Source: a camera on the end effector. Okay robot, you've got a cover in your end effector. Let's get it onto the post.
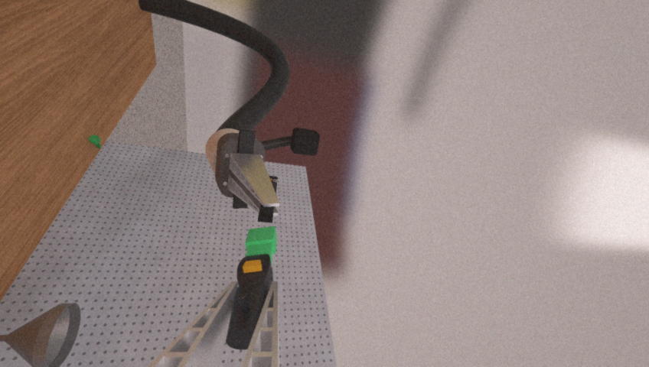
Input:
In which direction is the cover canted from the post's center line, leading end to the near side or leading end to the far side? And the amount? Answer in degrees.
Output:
0°
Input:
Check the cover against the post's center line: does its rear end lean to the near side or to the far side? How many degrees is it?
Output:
0°
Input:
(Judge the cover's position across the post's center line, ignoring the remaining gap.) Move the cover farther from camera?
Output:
Yes
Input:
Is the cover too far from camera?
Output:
No
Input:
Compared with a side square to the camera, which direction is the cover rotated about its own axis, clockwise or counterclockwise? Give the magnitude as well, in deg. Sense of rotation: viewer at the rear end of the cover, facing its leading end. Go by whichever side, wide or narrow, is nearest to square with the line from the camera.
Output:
16° counterclockwise
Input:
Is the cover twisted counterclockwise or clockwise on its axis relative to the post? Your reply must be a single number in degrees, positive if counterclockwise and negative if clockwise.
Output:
14
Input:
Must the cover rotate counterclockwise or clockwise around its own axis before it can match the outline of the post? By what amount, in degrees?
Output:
14° clockwise
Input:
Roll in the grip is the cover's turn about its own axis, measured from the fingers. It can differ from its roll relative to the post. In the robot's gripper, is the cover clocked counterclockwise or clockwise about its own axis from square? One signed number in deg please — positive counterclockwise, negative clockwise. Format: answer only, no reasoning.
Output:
4
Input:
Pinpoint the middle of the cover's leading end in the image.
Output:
(263, 234)
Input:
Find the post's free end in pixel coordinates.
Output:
(265, 219)
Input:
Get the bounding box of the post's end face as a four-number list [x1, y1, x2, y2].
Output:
[257, 216, 272, 223]
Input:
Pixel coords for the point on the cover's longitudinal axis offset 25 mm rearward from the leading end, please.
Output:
(259, 254)
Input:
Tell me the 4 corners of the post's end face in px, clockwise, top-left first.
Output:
(258, 216), (272, 217), (272, 223), (257, 221)
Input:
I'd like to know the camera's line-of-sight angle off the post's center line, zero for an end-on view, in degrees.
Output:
27
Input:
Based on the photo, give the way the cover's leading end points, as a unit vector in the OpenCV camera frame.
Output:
[-0.12, -0.34, 0.93]
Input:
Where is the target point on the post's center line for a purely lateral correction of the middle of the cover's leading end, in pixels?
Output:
(262, 238)
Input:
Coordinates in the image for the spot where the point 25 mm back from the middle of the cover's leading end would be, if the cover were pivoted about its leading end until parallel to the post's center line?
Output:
(260, 254)
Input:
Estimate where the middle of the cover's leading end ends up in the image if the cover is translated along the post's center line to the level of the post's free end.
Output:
(265, 215)
